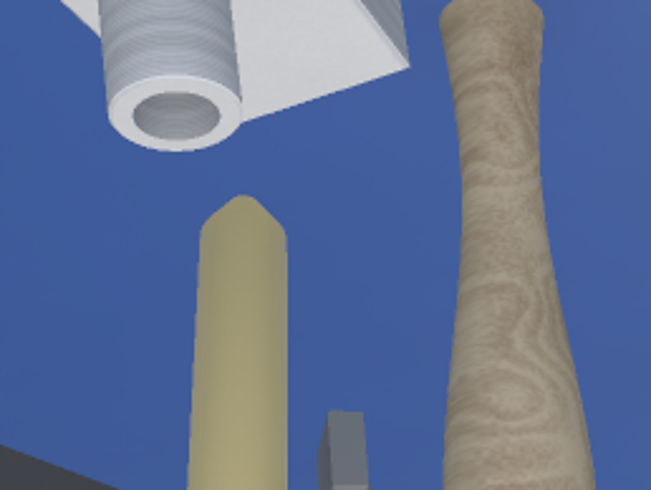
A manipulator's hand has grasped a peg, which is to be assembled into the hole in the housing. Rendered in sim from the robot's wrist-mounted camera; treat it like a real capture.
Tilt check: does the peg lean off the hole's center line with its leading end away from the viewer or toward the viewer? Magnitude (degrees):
away, 22°
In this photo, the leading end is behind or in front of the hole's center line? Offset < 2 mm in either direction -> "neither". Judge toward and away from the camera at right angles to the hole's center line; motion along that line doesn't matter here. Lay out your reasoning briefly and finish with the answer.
Leading end at [244, 208], hole at [176, 116]
Gap along the axis ≈ 14.8 mm
Pushed straight in, it lands at [231, 96]
Its miss has a component of 18.2 px toward the viewer
Scale that way ≈ 4.99 px/mm
Offset = 18.2 / 4.99 = 3.6 mm
Answer: in front
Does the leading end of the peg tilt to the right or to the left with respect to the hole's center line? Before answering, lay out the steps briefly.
Leading end at [244, 208]
30 mm back along its center line: [240, 395]
If it were straight, that would be at [272, 453]
The difference has a component of 27.2 px to the left
At about 9.76 px/mm, that's 27.2 / 9.76 = 2.8 mm
Its tail end leans asin(2.8 / 30) = 5° that way, so its leading end points to the right
Answer: right
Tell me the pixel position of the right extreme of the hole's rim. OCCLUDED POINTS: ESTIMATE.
[220, 114]
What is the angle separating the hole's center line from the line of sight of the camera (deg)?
57°
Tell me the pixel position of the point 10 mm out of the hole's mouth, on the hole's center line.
[184, 191]
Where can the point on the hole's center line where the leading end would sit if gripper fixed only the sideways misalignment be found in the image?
[188, 228]
